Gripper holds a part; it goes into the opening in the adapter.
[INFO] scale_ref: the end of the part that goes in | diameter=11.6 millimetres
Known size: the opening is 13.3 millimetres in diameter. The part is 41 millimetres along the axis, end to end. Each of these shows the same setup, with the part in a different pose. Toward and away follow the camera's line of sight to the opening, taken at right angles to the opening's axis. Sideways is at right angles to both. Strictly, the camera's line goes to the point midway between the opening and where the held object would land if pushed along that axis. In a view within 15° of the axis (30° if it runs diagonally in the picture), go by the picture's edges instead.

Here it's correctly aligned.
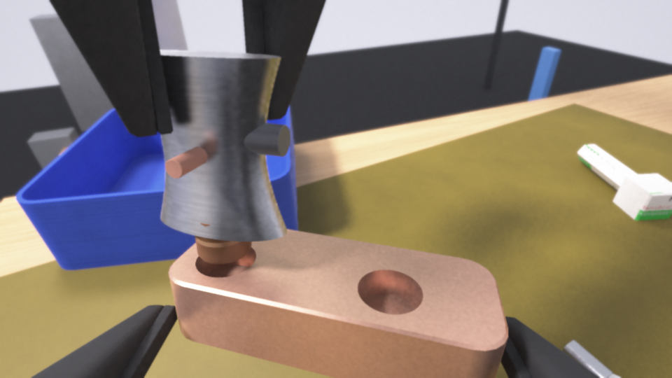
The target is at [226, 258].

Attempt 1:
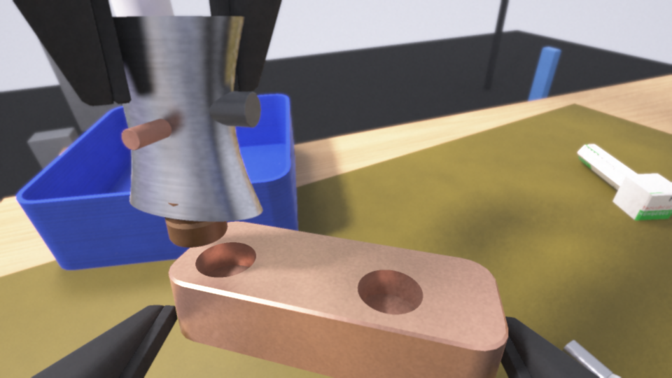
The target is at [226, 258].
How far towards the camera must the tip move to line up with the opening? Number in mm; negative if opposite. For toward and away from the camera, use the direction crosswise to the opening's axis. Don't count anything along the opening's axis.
-0.7
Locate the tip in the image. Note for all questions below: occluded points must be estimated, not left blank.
[199, 232]
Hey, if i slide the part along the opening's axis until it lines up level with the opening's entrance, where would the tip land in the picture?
[204, 264]

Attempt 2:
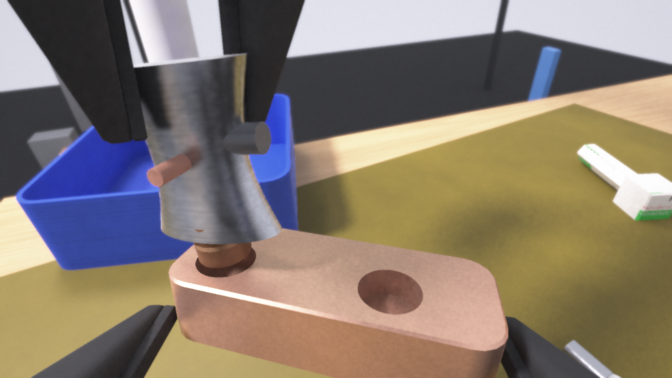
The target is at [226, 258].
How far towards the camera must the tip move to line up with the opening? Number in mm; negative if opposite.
0.0
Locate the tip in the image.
[226, 252]
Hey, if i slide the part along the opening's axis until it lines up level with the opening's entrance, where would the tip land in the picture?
[226, 258]

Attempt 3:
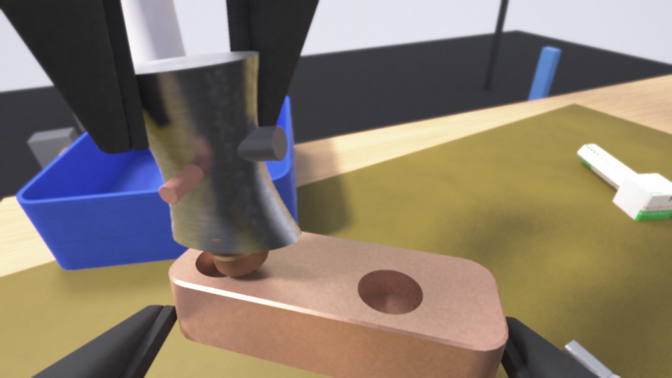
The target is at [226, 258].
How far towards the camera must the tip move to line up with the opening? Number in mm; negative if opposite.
-4.0
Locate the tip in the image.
[243, 257]
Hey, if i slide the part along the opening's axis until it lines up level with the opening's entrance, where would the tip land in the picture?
[244, 266]

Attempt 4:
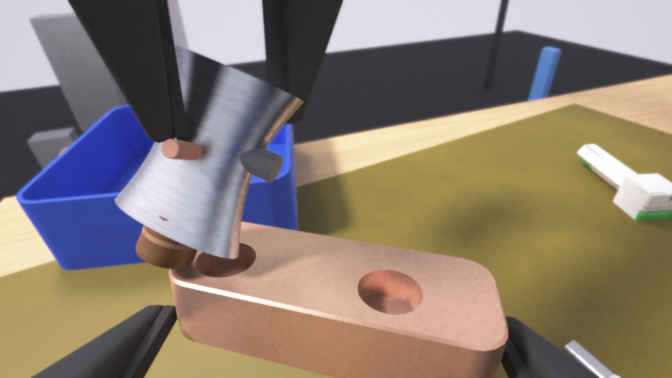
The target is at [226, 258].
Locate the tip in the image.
[164, 255]
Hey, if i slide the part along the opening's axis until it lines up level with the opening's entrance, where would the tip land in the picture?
[167, 268]

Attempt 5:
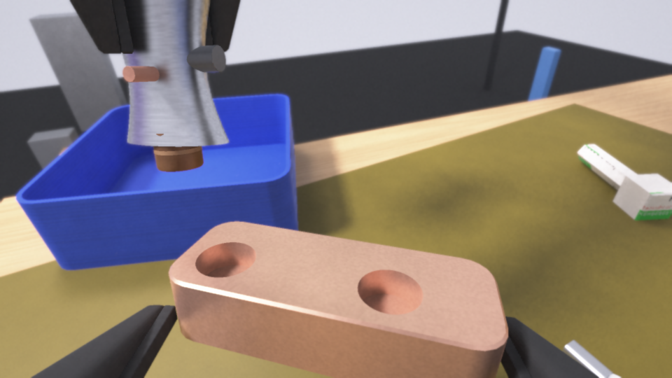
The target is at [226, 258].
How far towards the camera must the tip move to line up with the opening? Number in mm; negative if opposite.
26.4
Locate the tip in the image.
[181, 166]
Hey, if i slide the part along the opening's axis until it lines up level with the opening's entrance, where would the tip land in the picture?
[188, 211]

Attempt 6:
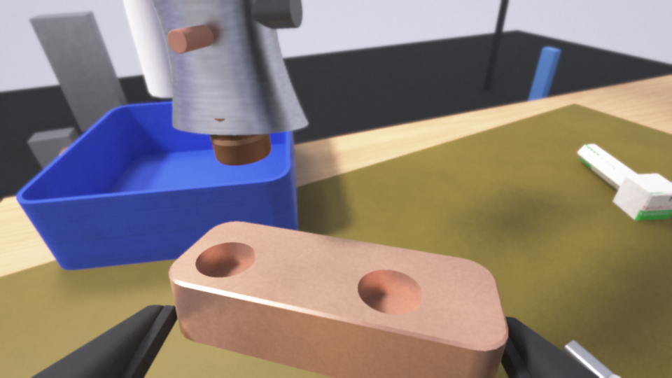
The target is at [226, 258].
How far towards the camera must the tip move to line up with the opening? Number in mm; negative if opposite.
2.3
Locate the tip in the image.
[244, 154]
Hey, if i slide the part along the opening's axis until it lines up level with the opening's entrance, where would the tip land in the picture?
[252, 249]
